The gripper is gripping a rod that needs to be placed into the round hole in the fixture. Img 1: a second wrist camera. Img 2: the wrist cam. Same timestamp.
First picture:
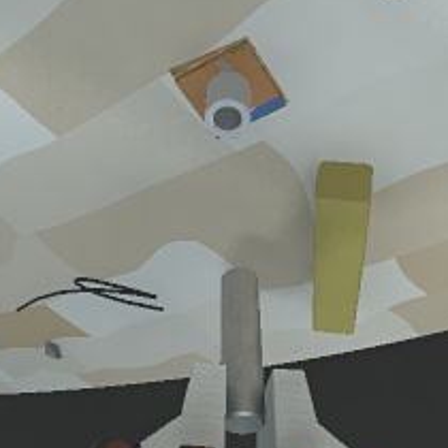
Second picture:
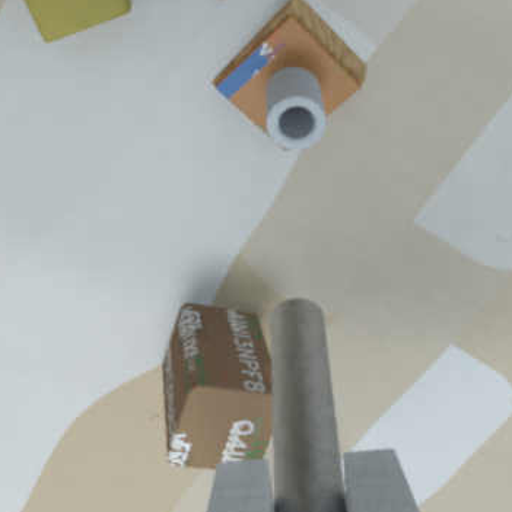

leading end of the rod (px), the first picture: [239, 278]
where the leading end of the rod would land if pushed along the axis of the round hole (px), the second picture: [282, 125]
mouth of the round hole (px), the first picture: [227, 119]
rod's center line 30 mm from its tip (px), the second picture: [307, 465]
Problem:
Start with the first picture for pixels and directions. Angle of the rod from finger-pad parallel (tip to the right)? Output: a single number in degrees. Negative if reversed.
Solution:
-1
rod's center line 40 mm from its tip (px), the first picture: [242, 406]
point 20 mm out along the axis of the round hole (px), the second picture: [300, 157]
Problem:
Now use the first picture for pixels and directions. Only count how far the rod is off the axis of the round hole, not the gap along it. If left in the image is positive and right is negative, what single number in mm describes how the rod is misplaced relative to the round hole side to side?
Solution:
-4.3 mm
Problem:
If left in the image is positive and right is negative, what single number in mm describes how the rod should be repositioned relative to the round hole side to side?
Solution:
+4.3 mm
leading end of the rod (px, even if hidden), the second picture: [296, 315]
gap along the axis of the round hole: 78.7 mm
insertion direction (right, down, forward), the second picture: [-0.04, -0.48, 0.88]
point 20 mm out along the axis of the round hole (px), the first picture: [226, 150]
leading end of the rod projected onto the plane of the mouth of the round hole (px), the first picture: [239, 121]
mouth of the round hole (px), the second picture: [296, 124]
